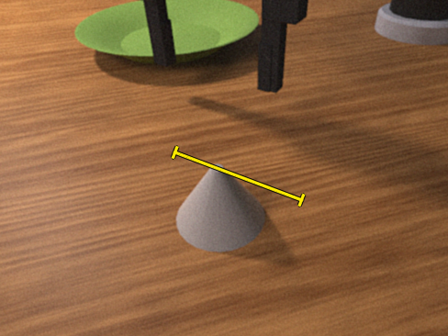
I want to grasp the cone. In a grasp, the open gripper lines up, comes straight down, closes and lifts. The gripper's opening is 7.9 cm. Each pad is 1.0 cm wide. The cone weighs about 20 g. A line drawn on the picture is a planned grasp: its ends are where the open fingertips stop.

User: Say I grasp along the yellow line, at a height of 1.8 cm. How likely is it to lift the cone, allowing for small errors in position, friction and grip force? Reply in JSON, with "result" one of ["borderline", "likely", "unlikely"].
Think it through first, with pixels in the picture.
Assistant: Open fingertips: (175, 152) and (301, 200)
Way in: clear.
The fingers overlap it by 0.4 cm from their tips.
They only catch its edge, so the first finger pushes it aside.
Answer: {"result": "unlikely"}
